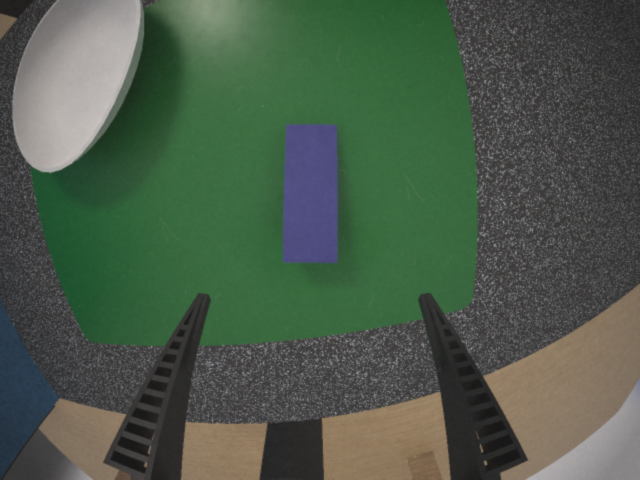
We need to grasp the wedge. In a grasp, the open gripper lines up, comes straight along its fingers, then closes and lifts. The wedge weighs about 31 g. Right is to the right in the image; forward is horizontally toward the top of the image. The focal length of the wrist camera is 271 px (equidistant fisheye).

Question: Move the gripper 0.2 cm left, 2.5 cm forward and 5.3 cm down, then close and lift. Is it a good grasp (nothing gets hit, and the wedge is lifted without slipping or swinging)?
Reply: Yes

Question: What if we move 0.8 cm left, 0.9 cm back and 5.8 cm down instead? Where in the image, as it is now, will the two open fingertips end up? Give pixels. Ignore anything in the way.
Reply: (231, 263) and (372, 264)

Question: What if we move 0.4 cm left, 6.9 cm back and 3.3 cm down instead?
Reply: (240, 363) and (377, 363)

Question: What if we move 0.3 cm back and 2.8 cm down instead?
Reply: (229, 275) and (399, 275)

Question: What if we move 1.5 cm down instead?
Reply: (220, 281) and (407, 281)

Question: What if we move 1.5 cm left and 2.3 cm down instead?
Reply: (199, 273) and (375, 275)

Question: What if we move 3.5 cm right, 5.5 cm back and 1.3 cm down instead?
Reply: (298, 372) and (449, 362)

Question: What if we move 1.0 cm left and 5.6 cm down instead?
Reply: (226, 252) and (371, 252)

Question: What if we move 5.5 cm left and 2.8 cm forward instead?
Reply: (102, 234) and (286, 233)
